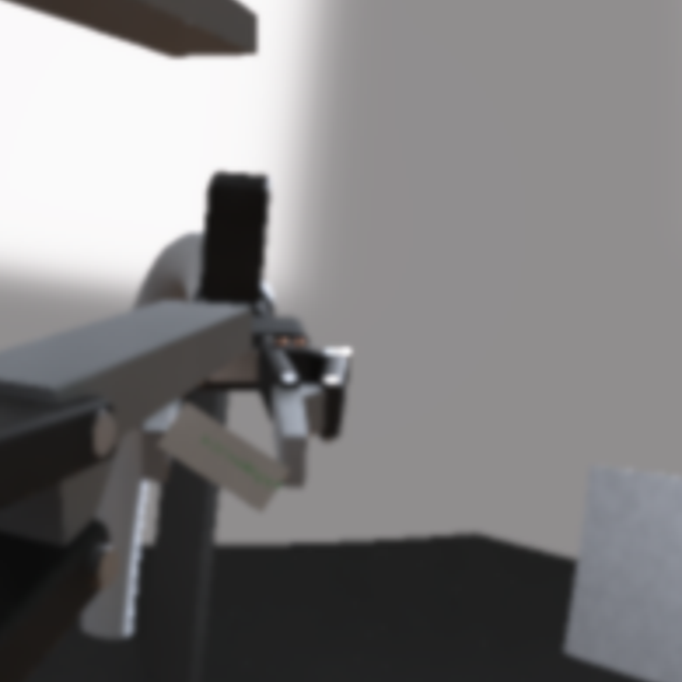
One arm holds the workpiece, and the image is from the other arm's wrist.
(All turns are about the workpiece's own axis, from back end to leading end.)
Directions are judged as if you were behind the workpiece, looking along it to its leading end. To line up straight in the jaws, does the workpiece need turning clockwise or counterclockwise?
Clockwise
